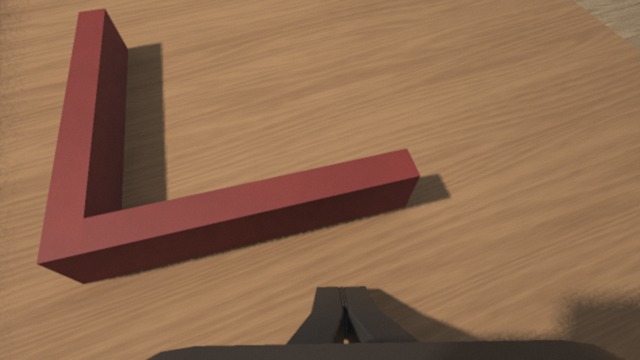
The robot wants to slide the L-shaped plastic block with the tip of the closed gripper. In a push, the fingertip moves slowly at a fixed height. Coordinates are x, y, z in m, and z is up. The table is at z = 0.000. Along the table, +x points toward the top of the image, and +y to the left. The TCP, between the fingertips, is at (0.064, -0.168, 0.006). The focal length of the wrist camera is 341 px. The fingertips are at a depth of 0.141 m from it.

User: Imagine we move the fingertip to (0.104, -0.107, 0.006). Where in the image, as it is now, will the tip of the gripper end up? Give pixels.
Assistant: (209, 214)

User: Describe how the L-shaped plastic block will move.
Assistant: It slides along with almost no turn.
